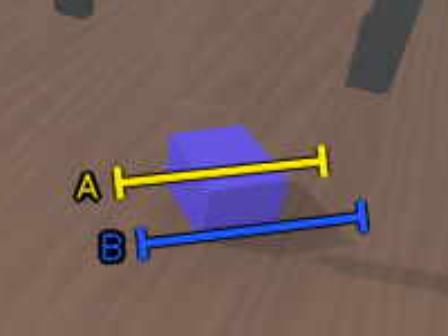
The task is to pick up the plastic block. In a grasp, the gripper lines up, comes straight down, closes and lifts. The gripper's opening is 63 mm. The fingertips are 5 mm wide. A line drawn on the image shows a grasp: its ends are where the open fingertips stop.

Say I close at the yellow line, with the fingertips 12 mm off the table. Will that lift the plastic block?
Yes
